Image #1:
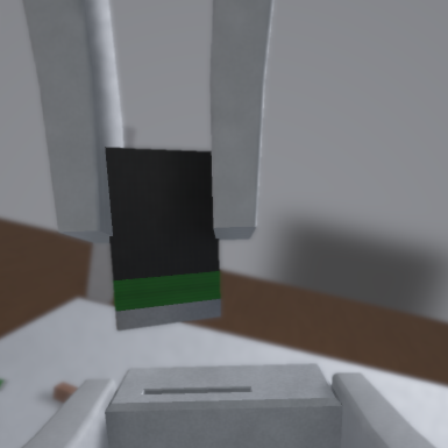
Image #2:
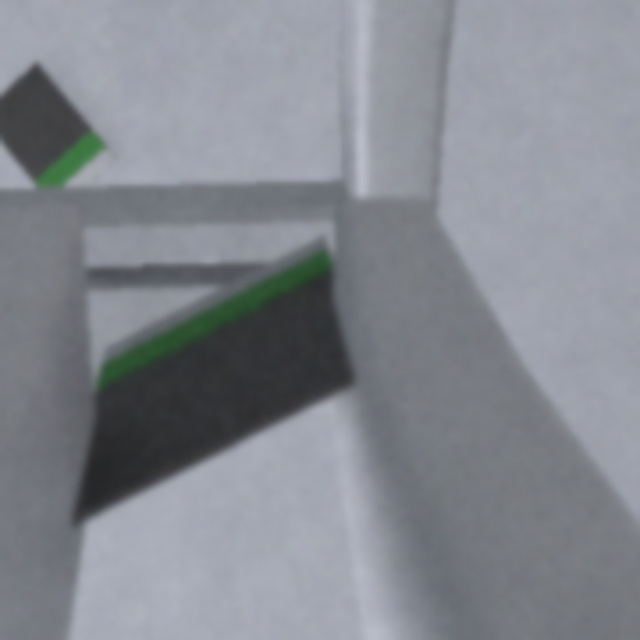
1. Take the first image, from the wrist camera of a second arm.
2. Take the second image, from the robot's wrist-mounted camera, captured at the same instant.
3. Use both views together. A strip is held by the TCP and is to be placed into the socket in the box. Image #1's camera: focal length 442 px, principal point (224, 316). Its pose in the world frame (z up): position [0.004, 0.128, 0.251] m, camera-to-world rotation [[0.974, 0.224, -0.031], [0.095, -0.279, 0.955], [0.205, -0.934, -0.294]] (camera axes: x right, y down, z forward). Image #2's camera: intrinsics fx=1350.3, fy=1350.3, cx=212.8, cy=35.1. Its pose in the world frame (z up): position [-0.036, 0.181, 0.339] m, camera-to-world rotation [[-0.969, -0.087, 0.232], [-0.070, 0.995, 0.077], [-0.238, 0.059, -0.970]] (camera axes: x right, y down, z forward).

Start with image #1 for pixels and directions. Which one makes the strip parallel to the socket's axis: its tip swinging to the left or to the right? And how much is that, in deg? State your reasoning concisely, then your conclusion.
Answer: Tip at (171, 323)
30 mm back along its center line: (163, 171)
If it were straight, that would be at (161, 171)
The difference has a component of 2.0 px to the right
At about 5.29 px/mm, that's 2.0 / 5.29 = 0.4 mm
Its back end leans asin(0.4 / 30) = 1° that way, so its tip points to the left
=> Right, 1°
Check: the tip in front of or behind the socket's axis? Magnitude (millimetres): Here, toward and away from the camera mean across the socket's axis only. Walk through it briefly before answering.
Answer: Image #1: tip at (171, 323), socket at (196, 390)
Image #2: tip at (216, 297), socket at (174, 275)
Let g be the gap along the axis, d the offset away from image #1's camera, and s the offset to the right in image #1
s ≈ -4.7 mm
In image #1 it looks 14.1 mm out along the axis: 0.9 g + 0.43 d + 0.01 s = 14.1
In image #2 it looks 1.4 mm out along the axis: 0.25 g + 0.93 d + 0.25 s = 1.4
Solving: g = 16.5 mm, d = -1.7 mm
=> In front, 1.7 mm
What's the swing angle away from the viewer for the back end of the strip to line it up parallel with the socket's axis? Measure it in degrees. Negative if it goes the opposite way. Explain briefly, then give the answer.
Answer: If it were straight, the strip would be seen about 73° from end-on
It's seen about 75° from end-on
Its back end leans 75 - 73 = 2° away from the viewer, so its tip points toward the viewer
=> -2
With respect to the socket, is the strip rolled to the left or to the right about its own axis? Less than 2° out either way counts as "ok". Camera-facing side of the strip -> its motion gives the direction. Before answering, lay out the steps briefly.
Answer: Across its tip, its midline runs from (117, 330) to (220, 316)
Matched to the socket, that would run from (117, 323) to (225, 322)
So it's rolled about 27° to the right
=> Right
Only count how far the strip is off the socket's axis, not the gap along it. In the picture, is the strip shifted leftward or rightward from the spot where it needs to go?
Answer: It's shifted leftward.
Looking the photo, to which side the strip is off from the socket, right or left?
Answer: Left
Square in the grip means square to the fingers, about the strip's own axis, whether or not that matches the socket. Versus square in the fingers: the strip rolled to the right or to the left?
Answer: Right
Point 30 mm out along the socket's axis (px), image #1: (190, 256)
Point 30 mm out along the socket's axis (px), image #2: (162, 369)
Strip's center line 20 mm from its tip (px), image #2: (214, 376)
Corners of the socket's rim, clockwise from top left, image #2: (59, 266), (289, 261), (290, 283), (60, 289)
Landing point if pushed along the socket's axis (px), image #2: (217, 253)
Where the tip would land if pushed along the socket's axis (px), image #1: (175, 395)
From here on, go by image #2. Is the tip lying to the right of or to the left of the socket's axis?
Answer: Right
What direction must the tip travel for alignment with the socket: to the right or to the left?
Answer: Left
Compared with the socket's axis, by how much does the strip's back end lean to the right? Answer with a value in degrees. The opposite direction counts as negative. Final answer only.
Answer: 0
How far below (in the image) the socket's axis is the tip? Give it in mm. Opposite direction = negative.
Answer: -2.3
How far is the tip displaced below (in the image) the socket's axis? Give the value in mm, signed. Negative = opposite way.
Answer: -2.3
